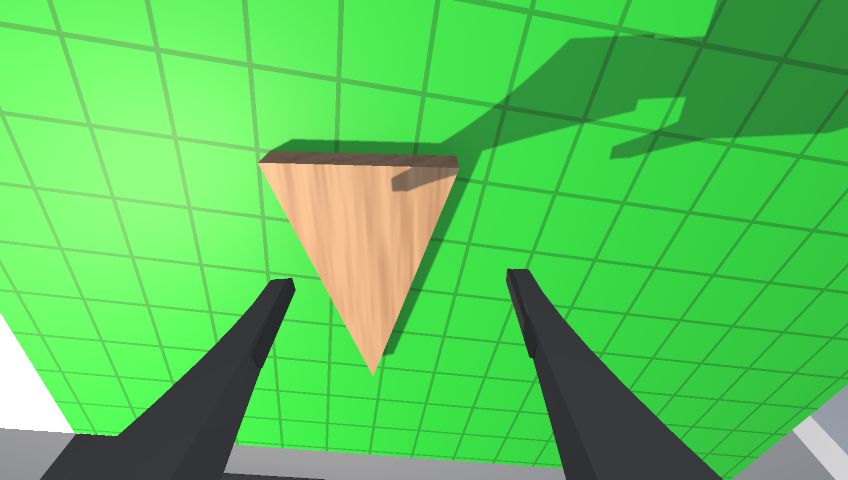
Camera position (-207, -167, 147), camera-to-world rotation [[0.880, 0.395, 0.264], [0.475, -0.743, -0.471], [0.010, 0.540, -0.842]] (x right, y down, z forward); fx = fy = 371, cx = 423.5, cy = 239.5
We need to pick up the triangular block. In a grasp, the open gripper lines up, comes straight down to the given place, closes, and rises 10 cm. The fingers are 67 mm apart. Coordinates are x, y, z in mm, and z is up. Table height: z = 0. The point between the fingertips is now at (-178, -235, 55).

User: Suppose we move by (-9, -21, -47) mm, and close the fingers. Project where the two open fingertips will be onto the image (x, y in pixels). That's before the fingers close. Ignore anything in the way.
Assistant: (291, 240) and (441, 234)

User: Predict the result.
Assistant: It's held firmly, and lifts cleanly.

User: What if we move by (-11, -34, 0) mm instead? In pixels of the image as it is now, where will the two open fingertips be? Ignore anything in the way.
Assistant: (234, 339) and (423, 332)

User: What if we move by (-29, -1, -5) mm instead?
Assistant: (207, 240) and (423, 231)

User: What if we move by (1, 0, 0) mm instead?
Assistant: (297, 284) and (508, 275)

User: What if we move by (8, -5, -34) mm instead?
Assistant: (332, 245) and (497, 238)

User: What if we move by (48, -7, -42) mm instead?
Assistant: (418, 273) and (566, 267)

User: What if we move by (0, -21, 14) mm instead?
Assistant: (260, 358) and (476, 350)

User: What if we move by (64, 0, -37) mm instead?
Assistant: (456, 282) and (607, 275)
